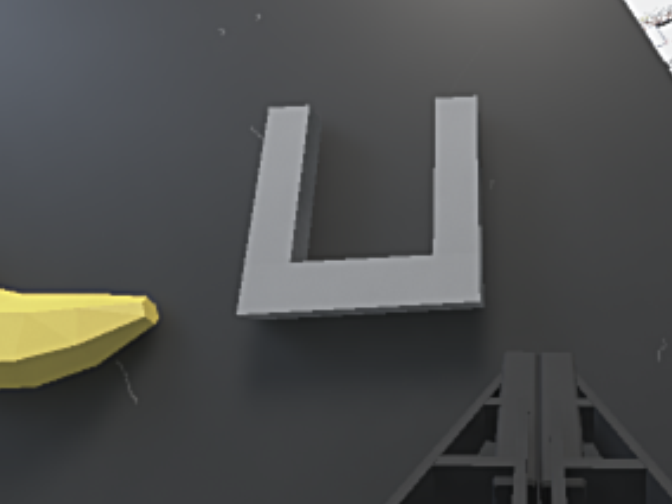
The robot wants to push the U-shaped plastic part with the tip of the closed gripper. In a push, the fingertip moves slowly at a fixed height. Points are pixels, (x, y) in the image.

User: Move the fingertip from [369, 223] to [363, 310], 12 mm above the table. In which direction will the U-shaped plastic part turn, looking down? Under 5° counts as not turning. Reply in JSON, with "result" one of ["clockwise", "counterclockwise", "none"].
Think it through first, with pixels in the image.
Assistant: In the image, it goes mostly down.
The center of mass is at [370, 222].
The push's line passes through the center of mass.
Pushing down, through the center of mass, slides it with almost no turn.
Answer: {"result": "none"}
